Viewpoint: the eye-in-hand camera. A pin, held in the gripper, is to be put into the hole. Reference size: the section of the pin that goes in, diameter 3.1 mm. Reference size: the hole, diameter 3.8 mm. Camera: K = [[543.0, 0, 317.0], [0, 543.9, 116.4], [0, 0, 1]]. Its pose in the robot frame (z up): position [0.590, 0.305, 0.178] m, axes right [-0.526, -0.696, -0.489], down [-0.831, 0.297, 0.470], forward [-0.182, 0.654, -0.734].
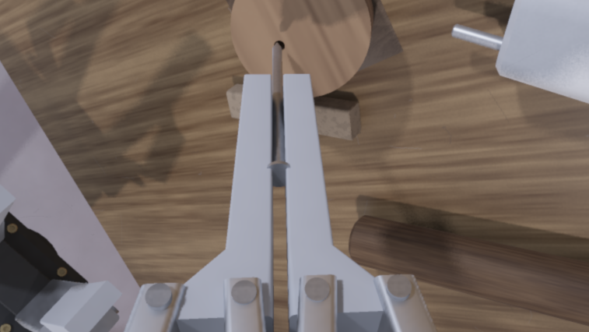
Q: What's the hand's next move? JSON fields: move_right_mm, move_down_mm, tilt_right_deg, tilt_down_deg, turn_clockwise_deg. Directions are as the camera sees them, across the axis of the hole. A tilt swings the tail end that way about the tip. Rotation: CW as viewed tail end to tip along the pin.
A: {"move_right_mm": -0.2, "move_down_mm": 2.0, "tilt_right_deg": -11, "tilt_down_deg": -13, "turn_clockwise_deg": 0}
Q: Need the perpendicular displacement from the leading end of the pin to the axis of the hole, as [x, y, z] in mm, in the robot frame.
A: [-1.6, 1.2, 0.4]
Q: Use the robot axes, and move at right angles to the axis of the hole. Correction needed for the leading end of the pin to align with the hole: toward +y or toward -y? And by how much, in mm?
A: 1.2 mm +y
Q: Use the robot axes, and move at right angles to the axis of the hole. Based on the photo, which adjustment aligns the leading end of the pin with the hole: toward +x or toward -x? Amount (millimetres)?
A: 1.6 mm -x
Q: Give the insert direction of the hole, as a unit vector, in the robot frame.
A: [0.05, 0.41, -0.91]
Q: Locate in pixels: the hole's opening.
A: (279, 46)
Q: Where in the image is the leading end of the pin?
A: (276, 43)
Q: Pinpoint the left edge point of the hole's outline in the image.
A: (273, 45)
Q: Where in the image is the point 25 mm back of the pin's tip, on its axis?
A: (277, 80)
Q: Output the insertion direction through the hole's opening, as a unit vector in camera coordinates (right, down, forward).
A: [0.13, -0.35, 0.93]
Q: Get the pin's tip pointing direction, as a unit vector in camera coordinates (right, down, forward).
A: [-0.07, -0.54, 0.84]
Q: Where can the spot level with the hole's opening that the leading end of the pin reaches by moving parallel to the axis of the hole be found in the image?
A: (279, 40)
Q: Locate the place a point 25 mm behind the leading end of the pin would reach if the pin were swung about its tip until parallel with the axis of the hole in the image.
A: (259, 62)
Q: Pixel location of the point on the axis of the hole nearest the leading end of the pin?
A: (276, 49)
